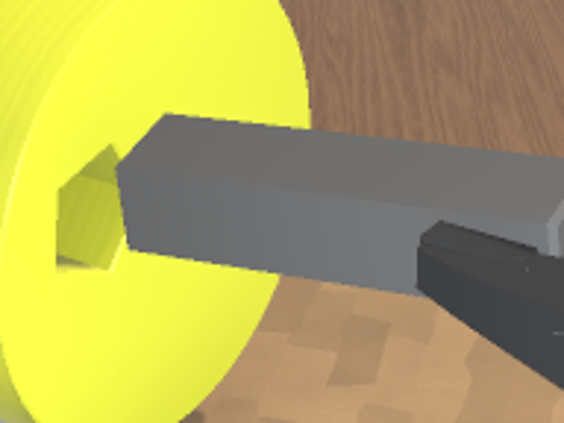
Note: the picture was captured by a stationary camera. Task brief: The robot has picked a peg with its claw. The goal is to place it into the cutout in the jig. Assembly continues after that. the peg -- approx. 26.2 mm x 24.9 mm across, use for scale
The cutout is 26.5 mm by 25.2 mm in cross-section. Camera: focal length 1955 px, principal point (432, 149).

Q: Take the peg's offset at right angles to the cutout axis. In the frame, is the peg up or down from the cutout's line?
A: It's up from the line in the frame.

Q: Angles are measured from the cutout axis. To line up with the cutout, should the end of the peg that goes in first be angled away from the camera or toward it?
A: toward

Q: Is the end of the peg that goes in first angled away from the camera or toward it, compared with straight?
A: away

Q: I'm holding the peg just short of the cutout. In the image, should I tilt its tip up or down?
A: Up

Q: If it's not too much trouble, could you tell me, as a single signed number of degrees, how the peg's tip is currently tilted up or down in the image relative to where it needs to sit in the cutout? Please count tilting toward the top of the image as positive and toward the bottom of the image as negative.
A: -7°

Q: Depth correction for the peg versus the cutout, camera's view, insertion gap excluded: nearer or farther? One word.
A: farther

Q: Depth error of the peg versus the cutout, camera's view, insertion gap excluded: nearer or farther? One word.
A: nearer

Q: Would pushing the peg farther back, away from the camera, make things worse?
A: No

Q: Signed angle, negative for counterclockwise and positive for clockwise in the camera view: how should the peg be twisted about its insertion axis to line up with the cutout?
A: 4°

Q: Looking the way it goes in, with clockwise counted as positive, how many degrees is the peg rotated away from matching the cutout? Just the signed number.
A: -4
